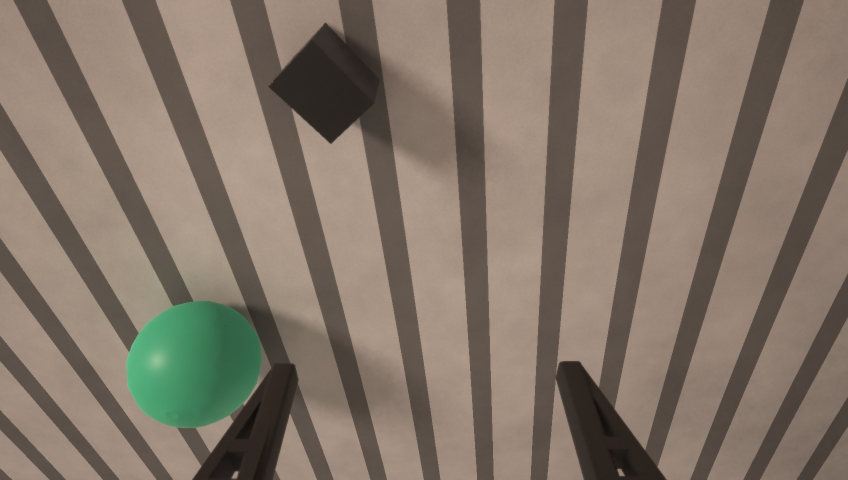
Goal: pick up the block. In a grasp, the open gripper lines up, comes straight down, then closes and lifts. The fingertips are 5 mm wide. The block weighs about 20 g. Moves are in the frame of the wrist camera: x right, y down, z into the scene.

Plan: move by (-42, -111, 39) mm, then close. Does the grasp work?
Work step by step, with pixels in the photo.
Open fingertips: (210, 45) and (414, 43)
Their height above the table: 19 mm
Way in: clear.
The fingers overlap it by 11 mm from their tips.
They meet a corner or a slope.
That's too steep for friction to hold.
Answer: No.

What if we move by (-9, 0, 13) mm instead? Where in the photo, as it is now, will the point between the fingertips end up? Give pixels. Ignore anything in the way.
(398, 359)

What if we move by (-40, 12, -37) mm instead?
(241, 473)
